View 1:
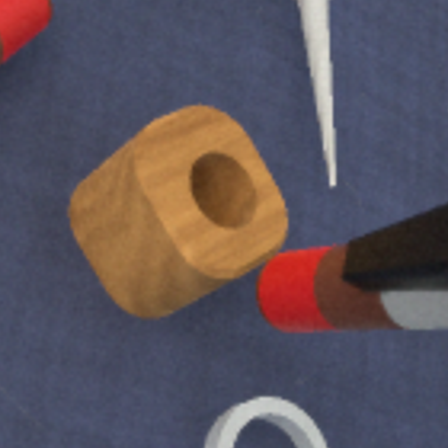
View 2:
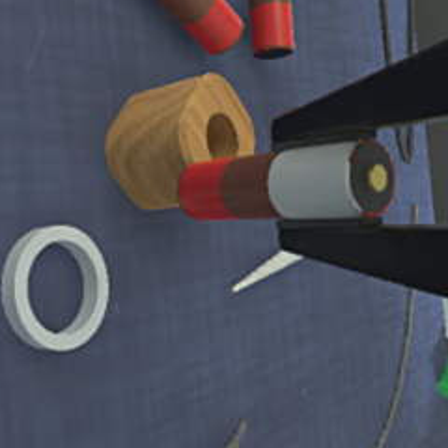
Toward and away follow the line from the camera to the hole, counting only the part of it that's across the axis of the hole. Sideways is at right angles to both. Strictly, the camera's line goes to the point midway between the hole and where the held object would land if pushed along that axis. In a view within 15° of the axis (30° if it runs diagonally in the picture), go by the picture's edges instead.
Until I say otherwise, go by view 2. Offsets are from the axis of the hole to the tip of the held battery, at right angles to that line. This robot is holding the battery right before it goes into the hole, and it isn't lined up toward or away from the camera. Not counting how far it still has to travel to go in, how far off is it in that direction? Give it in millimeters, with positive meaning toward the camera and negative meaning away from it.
+18.0 mm
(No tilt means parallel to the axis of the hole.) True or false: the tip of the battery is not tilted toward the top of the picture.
False
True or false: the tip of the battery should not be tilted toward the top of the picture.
True
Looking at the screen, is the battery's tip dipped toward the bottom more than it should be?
No
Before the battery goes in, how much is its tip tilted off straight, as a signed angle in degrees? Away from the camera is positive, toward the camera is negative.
+14.4°
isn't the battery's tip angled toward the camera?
no
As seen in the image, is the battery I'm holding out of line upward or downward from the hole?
downward
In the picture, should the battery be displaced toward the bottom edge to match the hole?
No
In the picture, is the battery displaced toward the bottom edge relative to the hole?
Yes
